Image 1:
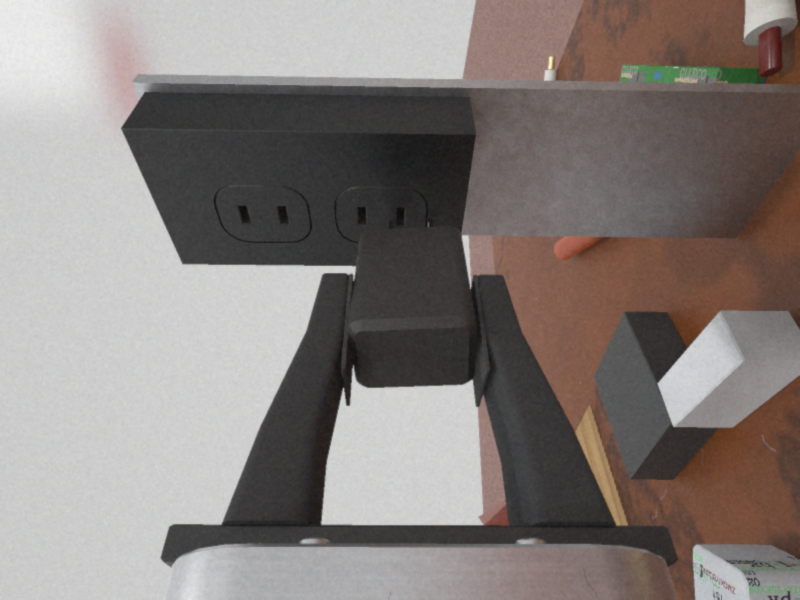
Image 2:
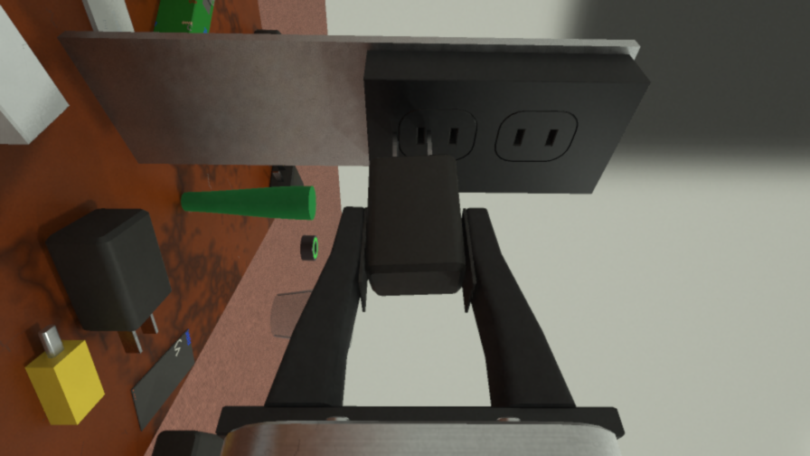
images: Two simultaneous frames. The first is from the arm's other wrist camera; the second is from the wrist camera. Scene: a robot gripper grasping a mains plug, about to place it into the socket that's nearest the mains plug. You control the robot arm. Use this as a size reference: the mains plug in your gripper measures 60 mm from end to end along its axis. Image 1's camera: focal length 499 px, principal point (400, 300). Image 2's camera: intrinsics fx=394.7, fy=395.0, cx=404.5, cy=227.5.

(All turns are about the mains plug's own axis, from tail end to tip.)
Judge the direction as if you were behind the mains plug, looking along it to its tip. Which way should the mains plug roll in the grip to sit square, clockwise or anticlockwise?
clockwise

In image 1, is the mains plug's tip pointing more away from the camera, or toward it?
away

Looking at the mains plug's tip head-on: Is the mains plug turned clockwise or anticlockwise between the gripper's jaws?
clockwise
